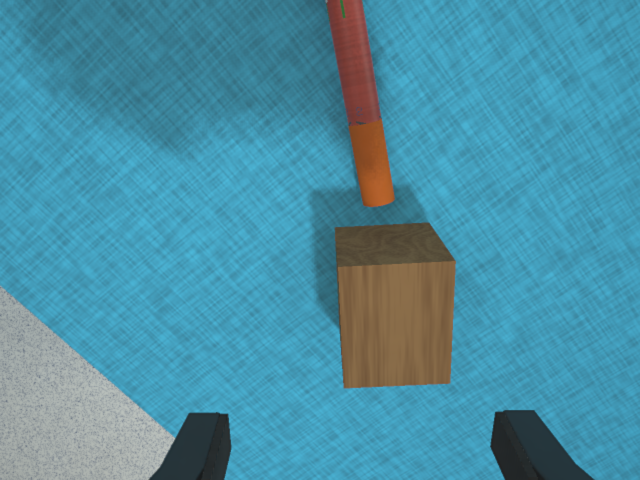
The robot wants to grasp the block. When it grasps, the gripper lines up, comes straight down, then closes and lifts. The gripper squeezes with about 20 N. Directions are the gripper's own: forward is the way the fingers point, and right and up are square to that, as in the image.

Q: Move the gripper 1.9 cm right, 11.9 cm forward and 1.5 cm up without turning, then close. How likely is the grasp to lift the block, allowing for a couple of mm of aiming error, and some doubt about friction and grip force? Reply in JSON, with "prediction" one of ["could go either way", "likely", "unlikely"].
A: {"prediction": "could go either way"}
